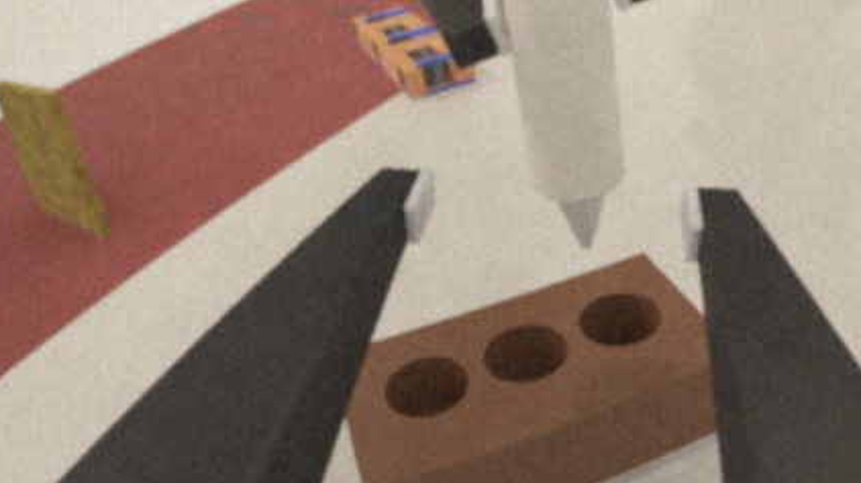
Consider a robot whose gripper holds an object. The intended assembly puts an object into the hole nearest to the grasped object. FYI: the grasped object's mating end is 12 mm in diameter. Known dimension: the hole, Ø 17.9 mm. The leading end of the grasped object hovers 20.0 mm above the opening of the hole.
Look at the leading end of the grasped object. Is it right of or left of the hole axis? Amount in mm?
left, 5.1 mm
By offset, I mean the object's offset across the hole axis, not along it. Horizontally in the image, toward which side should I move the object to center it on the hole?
The right.
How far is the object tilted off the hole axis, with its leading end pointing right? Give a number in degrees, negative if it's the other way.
0
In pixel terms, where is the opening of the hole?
(619, 318)
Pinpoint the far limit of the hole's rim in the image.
(616, 293)
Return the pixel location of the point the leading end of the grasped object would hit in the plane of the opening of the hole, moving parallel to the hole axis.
(596, 321)
